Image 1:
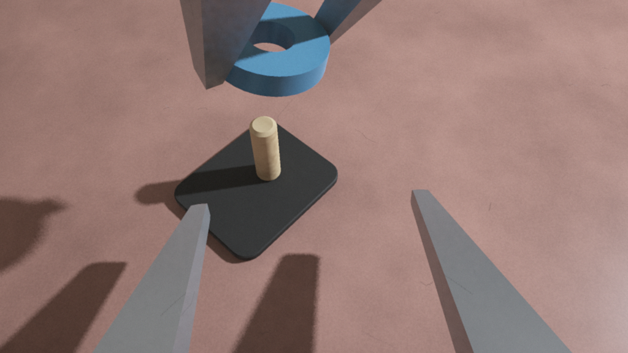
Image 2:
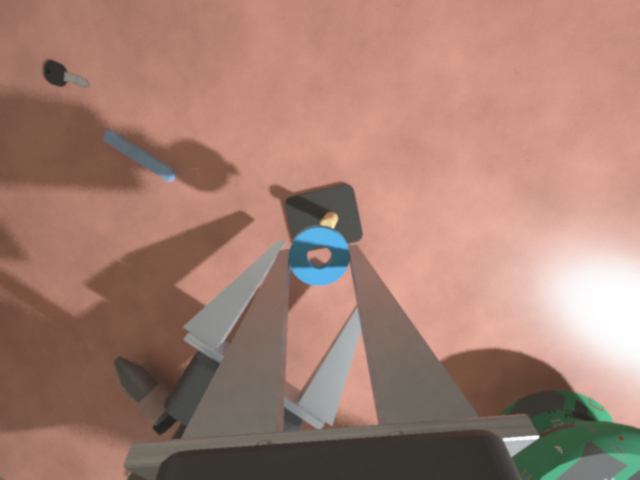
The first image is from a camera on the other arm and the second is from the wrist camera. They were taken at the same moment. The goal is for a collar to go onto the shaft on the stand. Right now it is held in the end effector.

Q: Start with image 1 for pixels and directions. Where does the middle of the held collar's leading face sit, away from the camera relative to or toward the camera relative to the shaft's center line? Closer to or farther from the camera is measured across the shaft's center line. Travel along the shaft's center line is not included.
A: Toward
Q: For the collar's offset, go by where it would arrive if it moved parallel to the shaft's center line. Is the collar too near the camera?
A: Yes
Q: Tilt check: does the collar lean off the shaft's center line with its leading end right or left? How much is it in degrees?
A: Left, 10 deg
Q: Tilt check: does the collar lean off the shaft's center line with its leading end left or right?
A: Left
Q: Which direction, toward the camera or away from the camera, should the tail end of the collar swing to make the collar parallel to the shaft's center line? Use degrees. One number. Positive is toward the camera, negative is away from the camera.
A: +2
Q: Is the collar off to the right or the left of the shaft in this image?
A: The right
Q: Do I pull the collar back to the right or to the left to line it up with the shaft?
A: left
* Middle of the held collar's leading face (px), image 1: [268, 57]
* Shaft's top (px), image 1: [262, 124]
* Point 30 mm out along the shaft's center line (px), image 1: [254, 60]
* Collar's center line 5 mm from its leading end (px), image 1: [270, 43]
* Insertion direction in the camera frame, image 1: [-0.01, 0.55, 0.84]
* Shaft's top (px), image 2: [326, 225]
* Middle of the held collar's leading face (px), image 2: [318, 253]
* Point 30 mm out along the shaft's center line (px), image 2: [320, 234]
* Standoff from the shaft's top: 38 mm
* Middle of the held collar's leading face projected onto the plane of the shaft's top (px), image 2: [326, 238]
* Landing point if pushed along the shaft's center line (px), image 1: [276, 140]
